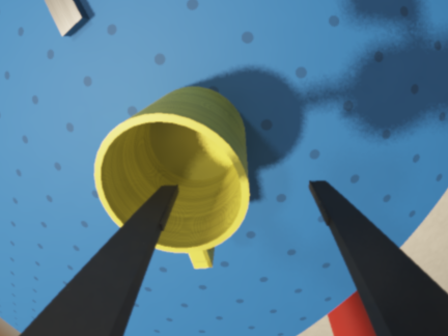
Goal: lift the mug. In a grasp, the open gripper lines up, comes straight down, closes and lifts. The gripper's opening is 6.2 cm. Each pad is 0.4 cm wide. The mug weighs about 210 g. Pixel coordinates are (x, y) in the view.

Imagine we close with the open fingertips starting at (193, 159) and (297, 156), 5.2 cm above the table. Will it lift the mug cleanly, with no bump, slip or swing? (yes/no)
yes
